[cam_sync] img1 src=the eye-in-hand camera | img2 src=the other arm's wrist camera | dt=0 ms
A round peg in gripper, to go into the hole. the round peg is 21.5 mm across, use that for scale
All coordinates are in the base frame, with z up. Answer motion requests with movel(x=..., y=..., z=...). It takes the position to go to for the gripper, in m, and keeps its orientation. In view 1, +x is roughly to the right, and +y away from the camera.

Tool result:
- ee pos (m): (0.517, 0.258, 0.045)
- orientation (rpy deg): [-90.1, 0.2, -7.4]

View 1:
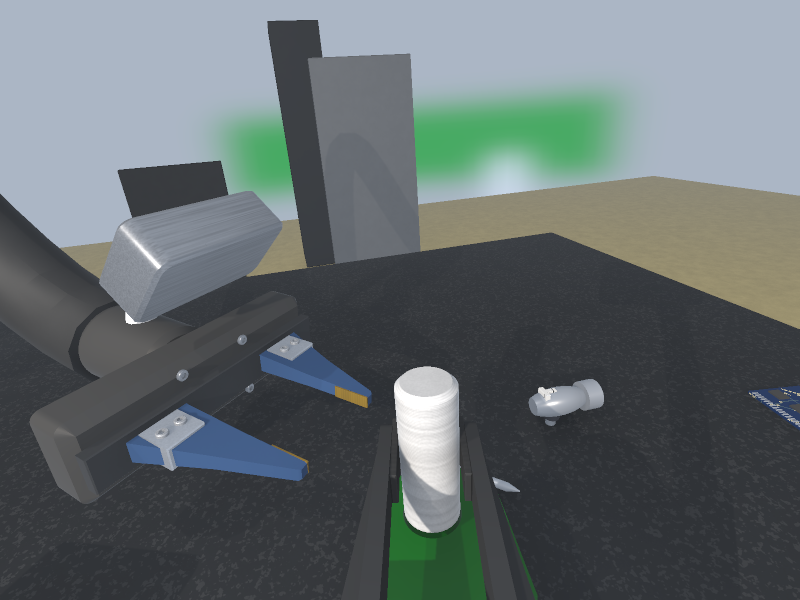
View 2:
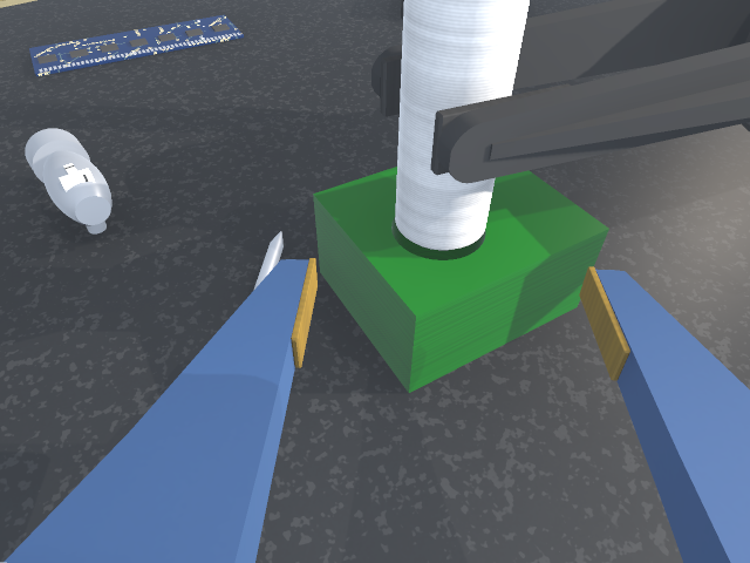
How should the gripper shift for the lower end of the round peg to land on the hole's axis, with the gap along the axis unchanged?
movel(x=0.517, y=0.258, z=0.045)
